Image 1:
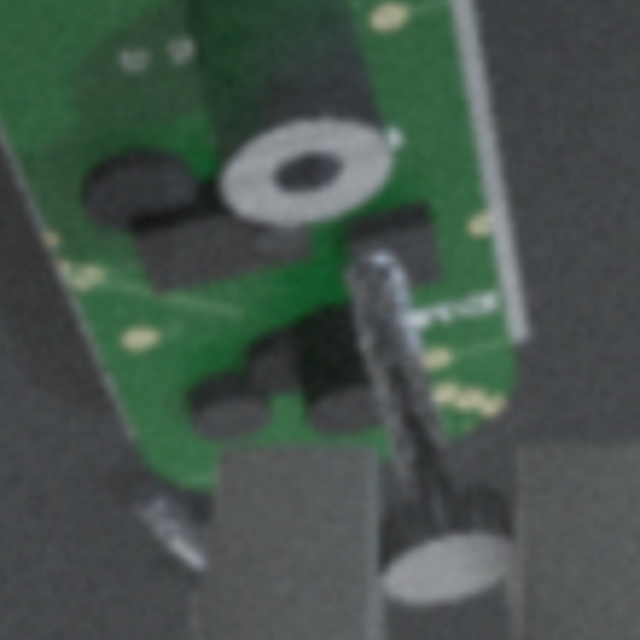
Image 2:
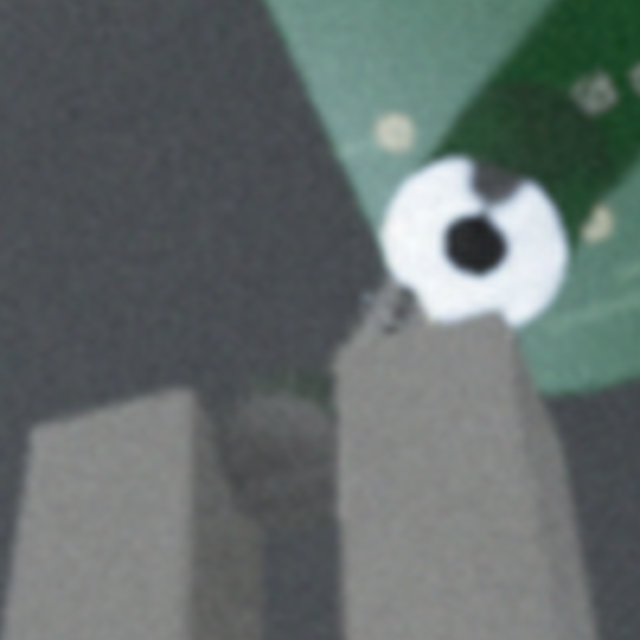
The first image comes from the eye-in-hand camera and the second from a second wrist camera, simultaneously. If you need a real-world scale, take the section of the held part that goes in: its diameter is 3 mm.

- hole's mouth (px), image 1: (307, 173)
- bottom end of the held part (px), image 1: (372, 268)
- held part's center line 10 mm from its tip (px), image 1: (415, 431)
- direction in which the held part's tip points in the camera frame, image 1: [-0.23, -0.88, 0.43]
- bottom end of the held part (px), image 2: (400, 304)
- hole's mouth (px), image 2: (474, 245)
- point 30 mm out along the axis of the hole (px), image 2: (303, 519)
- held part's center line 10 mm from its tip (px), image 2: (339, 389)
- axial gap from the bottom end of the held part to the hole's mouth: 6.6 mm
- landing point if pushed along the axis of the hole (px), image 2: (434, 251)
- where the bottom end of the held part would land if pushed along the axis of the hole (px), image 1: (347, 167)
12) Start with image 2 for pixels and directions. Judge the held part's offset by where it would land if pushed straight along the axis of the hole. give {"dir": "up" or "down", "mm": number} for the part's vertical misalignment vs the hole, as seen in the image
{"dir": "down", "mm": 0.6}
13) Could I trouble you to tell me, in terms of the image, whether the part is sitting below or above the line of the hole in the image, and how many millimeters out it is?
Below, 0.6 mm
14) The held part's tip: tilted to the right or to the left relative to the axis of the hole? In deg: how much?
right, 1°
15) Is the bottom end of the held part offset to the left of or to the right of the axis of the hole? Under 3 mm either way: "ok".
ok
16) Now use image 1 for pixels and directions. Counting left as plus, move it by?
2.2 mm
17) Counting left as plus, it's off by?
-2.2 mm
